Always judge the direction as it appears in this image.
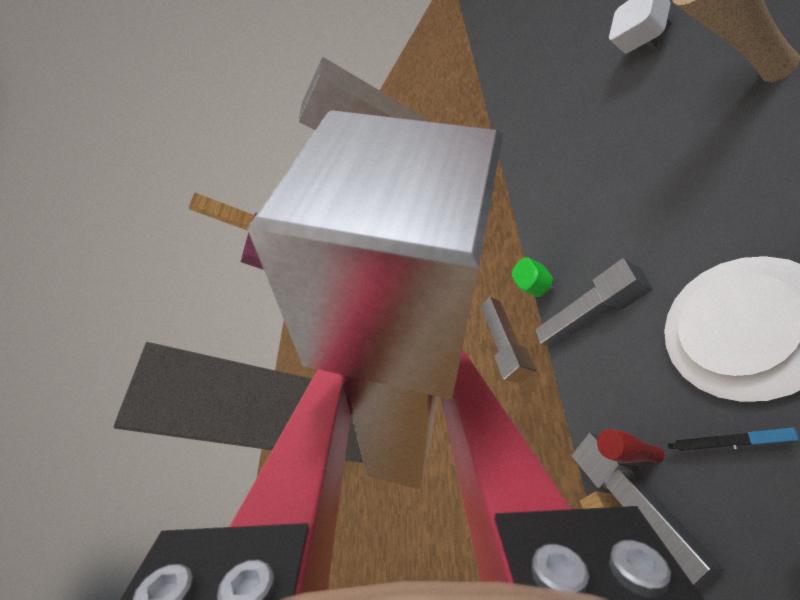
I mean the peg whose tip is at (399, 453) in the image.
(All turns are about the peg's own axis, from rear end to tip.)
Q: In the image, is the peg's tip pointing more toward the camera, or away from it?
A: Away

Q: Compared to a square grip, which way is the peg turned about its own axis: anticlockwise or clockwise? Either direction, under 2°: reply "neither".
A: Clockwise
